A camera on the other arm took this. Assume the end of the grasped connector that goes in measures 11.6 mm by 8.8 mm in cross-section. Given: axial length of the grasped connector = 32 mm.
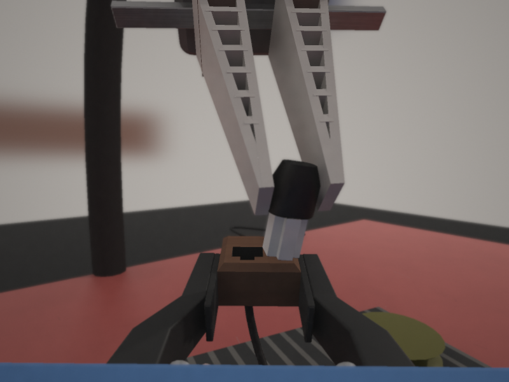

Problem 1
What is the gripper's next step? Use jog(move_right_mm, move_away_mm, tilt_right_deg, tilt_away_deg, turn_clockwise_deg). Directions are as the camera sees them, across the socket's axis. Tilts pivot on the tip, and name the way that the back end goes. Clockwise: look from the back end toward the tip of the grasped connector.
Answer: jog(-12.2, 12.5, -9, -7, 12)
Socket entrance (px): [247, 251]
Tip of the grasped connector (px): [280, 253]
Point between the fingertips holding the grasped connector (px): [297, 200]
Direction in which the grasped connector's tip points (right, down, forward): [-0.17, 0.95, 0.25]
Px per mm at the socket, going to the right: 2.5
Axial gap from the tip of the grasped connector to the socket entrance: 8 mm
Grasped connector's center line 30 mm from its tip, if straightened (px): [284, 171]
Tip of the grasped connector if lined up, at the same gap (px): [247, 234]
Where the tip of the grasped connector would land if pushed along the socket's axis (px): [279, 271]
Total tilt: 12°
